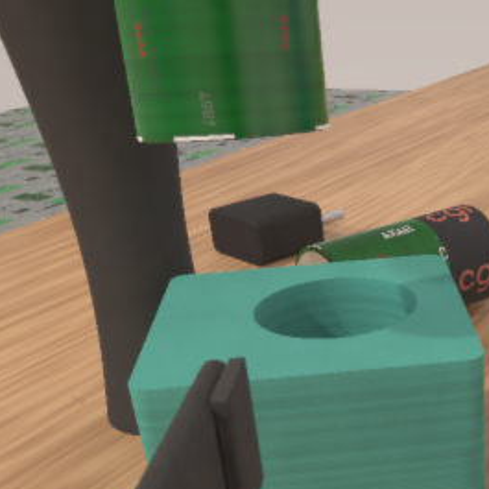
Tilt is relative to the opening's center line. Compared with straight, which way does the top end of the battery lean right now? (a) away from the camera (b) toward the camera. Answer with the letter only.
a
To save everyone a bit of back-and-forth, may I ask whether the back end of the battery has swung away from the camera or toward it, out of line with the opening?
Away
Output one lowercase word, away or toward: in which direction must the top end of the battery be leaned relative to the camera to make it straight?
toward
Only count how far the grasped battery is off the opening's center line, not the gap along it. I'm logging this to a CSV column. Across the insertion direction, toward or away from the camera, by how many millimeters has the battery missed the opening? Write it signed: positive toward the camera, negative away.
12.6
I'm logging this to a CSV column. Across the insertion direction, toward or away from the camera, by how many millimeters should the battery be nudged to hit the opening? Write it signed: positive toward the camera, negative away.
-12.6
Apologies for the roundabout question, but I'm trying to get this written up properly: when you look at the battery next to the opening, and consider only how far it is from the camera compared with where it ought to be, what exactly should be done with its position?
Move it farther from the camera
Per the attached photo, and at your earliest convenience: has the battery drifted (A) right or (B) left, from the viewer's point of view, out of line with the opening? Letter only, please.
B
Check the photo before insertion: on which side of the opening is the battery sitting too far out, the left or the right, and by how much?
The left, 14.9 mm
